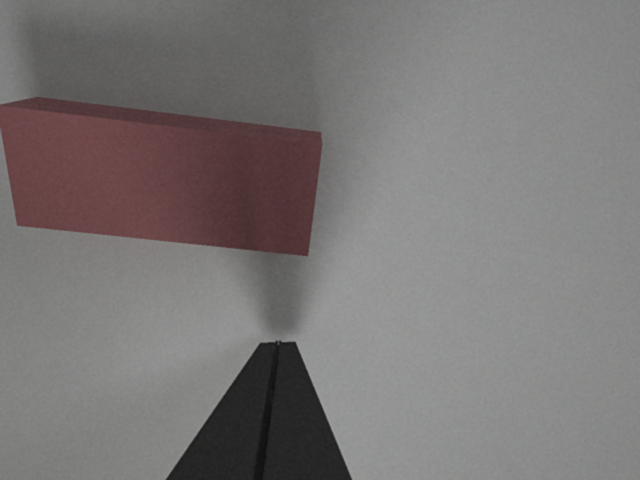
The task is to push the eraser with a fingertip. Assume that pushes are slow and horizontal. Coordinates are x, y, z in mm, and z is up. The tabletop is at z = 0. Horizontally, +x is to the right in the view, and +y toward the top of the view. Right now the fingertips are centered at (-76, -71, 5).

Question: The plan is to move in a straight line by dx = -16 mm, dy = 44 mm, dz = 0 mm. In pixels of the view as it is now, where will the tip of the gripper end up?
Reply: (193, 186)

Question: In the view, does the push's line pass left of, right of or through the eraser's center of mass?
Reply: Right of it

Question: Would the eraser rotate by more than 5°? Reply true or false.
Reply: true
